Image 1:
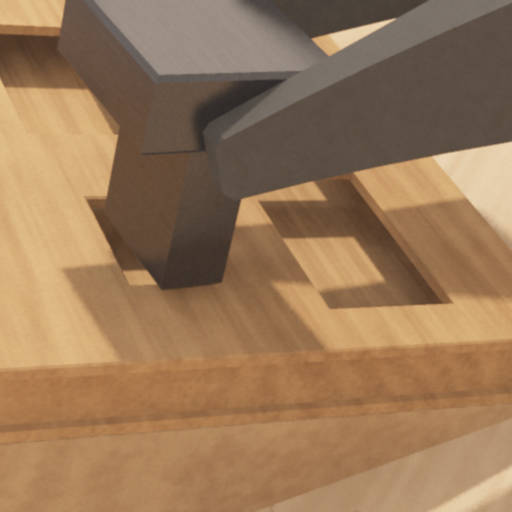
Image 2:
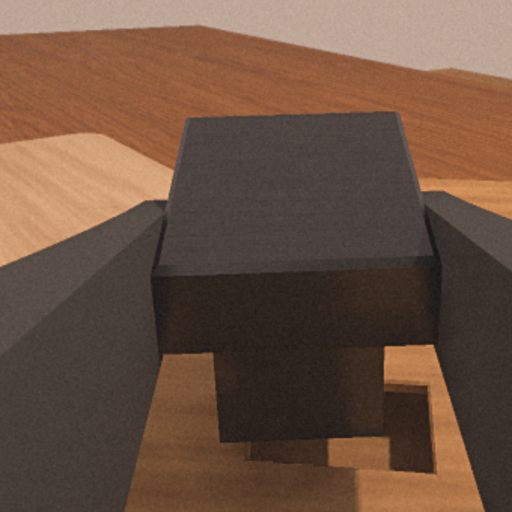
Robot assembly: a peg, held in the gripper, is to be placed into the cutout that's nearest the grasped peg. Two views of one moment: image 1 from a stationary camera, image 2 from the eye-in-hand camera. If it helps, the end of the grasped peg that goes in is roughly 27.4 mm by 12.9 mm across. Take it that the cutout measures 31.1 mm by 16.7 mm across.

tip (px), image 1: (160, 251)
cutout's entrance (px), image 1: (147, 238)
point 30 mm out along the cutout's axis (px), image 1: (174, 105)
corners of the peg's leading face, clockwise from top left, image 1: (110, 219), (158, 215), (212, 285), (162, 290)
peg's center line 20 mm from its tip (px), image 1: (179, 163)
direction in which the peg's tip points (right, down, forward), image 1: [-0.24, 0.83, 0.51]
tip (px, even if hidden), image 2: (300, 410)
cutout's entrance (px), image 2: (341, 419)
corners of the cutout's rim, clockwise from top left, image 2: (261, 373), (427, 384), (434, 471), (246, 458)
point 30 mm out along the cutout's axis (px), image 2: (341, 283)
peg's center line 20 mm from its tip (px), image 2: (298, 322)
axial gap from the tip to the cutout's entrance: 1.5 mm
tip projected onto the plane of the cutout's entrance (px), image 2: (300, 416)
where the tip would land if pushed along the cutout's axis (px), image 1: (159, 258)

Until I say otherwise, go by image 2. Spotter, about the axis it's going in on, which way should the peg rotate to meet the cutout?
Clockwise

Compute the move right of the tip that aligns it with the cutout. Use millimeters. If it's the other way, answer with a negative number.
7.2

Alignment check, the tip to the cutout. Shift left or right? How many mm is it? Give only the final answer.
right, 7.2 mm
